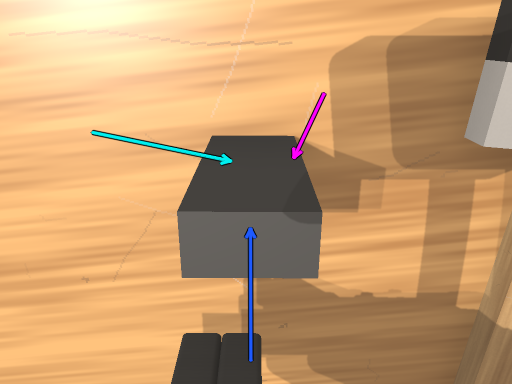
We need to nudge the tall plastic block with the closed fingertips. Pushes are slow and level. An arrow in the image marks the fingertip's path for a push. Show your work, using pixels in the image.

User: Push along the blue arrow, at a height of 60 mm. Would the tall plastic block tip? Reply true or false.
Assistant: Center of mass: (251, 189)
Path: (250, 360) to (250, 229)
The push is 60 mm up, and the edge of the base is 8 mm past the center of mass.
Tipping takes table friction over about 0.1, and most tables have more.
Answer: true
